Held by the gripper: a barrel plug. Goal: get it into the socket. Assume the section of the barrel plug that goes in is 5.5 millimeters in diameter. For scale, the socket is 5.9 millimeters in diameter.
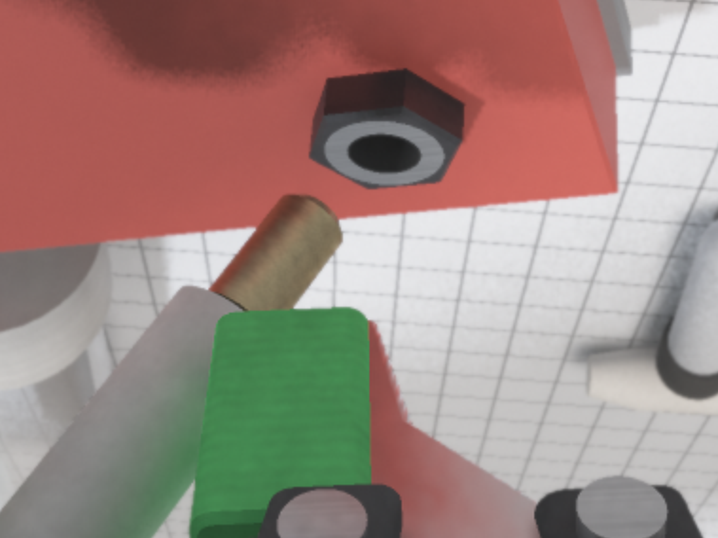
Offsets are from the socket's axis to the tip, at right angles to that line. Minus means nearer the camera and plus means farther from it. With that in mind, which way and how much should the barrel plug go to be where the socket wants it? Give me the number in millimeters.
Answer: +6.0 mm
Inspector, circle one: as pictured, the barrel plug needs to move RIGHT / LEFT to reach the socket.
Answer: Right
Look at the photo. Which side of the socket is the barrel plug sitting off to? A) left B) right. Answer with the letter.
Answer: A
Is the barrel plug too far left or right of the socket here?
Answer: left
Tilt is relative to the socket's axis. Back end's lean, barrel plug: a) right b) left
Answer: b
